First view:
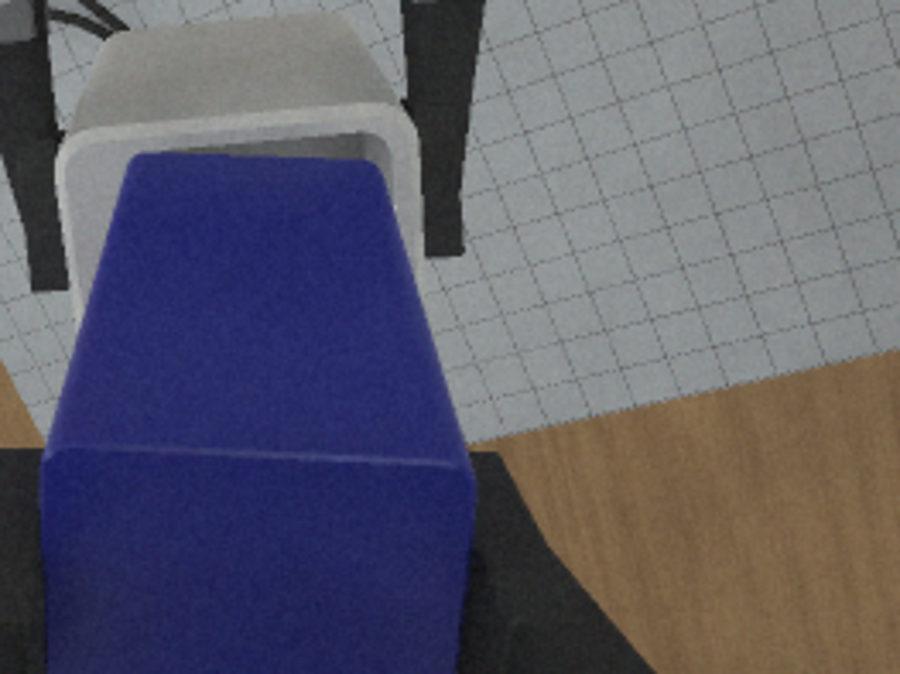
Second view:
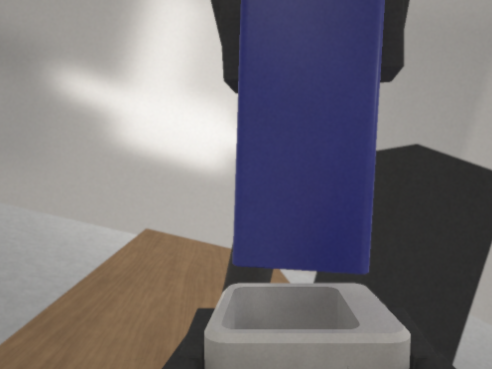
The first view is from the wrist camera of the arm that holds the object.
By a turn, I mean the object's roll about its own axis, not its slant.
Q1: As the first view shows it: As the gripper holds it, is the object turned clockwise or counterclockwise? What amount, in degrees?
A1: Counterclockwise, 0.1 degrees

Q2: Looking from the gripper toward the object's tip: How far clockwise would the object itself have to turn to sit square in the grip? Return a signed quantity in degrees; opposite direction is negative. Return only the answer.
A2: 0.1

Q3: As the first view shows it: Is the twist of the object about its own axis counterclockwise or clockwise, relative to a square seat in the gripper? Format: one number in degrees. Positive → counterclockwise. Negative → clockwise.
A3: 0.1
